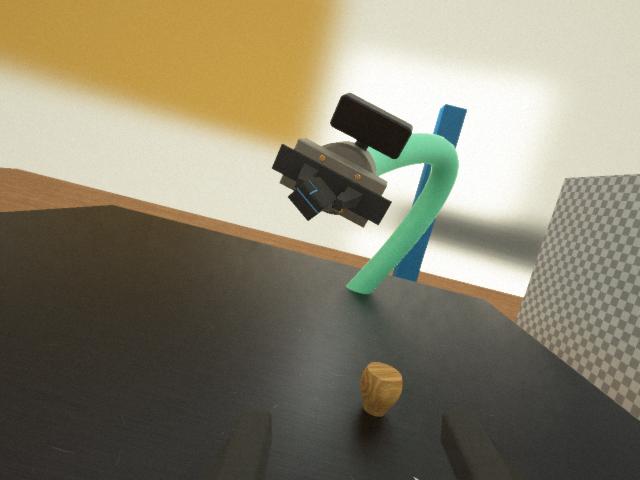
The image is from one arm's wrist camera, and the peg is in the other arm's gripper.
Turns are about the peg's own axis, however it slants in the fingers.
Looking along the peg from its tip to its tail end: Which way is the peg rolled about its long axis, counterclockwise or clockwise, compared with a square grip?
Clockwise
